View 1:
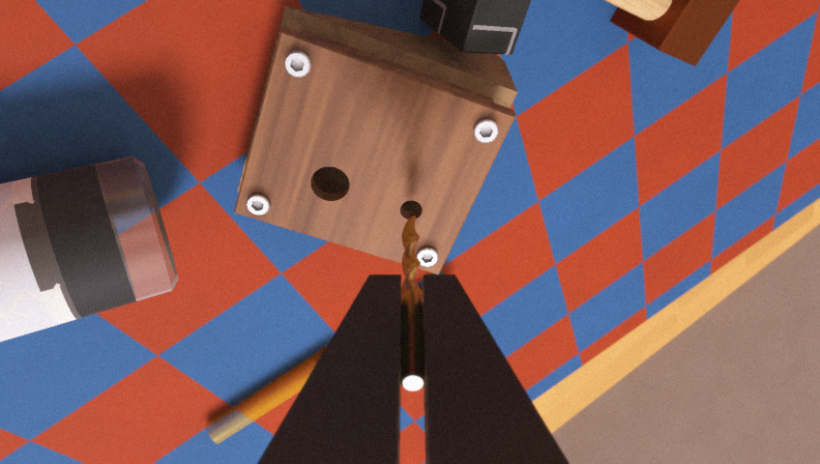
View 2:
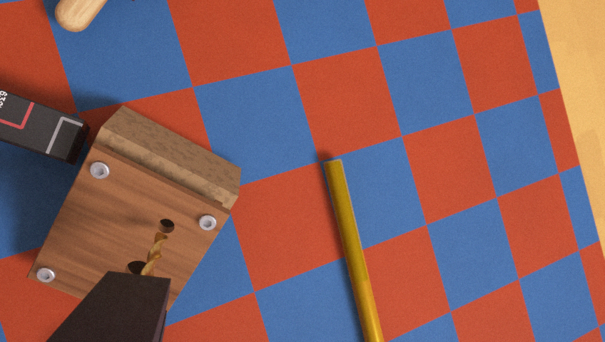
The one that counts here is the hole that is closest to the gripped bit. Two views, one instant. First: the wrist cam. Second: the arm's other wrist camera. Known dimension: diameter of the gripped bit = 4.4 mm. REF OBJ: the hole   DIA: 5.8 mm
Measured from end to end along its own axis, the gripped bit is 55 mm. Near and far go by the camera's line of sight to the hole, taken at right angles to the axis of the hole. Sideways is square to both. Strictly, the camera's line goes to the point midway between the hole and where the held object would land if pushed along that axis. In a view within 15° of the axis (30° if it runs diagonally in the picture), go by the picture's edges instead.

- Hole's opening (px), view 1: [411, 210]
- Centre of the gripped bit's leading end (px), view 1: [410, 222]
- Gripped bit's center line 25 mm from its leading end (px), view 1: [411, 281]
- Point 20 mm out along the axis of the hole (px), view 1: [411, 253]
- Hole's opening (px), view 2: [166, 226]
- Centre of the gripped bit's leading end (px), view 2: [162, 235]
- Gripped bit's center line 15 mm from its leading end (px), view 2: [152, 261]
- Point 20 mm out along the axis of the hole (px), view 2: [153, 259]
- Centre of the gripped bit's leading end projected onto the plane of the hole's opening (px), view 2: [165, 226]
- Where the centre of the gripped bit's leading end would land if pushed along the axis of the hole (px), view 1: [410, 210]
